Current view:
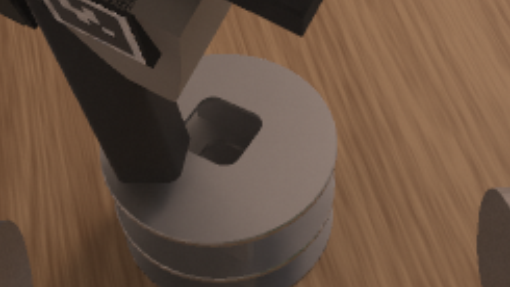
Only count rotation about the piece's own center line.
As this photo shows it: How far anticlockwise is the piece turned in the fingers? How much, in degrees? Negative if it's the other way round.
19
